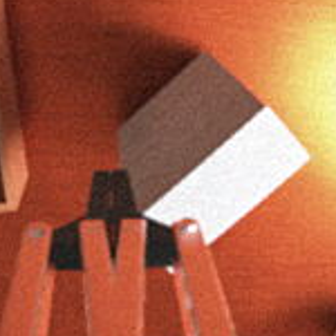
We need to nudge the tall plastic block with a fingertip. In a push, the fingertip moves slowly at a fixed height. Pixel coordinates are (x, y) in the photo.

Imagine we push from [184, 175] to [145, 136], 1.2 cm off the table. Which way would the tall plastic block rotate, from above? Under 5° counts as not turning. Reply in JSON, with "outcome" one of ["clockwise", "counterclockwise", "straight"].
{"outcome": "clockwise"}
